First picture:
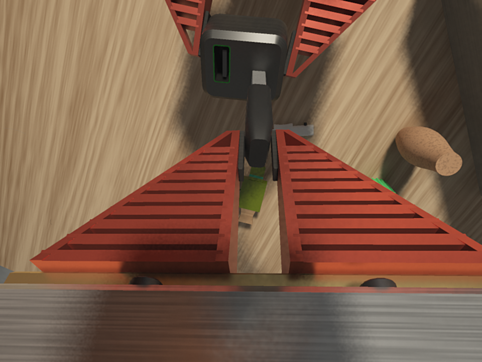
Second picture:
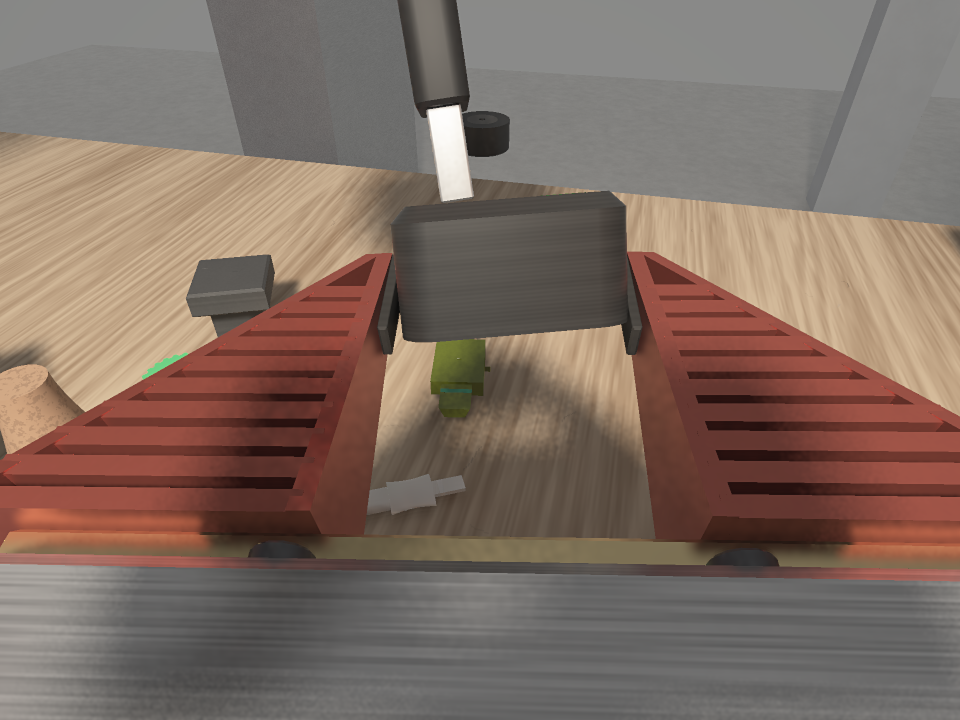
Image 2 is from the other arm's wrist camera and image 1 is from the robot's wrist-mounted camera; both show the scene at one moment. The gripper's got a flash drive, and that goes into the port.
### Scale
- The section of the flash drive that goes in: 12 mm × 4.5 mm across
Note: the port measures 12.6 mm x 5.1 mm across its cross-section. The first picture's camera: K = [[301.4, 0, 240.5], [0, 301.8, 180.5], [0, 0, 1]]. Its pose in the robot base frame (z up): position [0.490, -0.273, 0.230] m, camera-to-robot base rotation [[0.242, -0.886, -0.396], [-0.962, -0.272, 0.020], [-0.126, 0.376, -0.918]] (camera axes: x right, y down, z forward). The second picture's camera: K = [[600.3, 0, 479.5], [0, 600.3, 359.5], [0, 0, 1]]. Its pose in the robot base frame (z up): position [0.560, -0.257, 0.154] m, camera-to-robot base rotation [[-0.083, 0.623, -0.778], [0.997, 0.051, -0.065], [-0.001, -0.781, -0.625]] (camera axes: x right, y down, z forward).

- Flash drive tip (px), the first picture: (257, 87)
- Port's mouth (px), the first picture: (221, 64)
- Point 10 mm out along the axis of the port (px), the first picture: (217, 79)
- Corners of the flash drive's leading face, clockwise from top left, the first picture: (252, 70), (265, 71), (261, 102), (249, 101)
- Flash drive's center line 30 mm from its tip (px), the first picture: (257, 137)
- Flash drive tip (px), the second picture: (457, 199)
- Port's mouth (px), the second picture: (554, 195)
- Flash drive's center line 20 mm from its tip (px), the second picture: (433, 46)
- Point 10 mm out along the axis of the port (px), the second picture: (550, 115)
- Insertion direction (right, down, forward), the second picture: [0.08, 0.97, 0.25]
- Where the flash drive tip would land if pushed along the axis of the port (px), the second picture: (457, 203)
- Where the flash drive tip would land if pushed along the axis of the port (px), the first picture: (257, 86)
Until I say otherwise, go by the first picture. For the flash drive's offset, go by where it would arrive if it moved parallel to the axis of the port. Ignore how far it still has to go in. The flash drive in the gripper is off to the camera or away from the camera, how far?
Away from the camera, 4.6 mm.
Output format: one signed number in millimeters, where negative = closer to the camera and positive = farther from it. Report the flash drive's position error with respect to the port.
4.6
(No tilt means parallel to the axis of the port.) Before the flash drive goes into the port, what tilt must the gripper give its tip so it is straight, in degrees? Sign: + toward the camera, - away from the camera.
+3°
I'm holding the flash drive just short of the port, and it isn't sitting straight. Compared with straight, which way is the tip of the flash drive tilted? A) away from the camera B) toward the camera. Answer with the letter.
A
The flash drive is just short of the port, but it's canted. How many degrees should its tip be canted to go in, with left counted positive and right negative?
-4°
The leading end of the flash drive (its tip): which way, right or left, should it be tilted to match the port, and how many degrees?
Right, 4°
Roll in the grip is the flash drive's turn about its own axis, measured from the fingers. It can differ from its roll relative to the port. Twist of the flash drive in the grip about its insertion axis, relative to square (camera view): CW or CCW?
CW
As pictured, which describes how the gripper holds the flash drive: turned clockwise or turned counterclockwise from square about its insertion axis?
It's held turned clockwise from square.
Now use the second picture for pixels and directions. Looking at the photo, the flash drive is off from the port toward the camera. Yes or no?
No
